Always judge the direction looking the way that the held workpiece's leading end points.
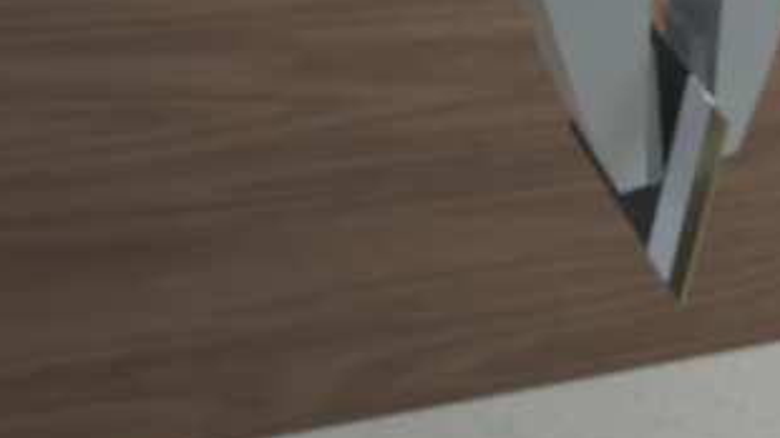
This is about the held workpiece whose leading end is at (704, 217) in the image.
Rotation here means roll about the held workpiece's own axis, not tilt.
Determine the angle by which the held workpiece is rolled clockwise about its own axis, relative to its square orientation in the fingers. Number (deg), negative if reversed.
-14
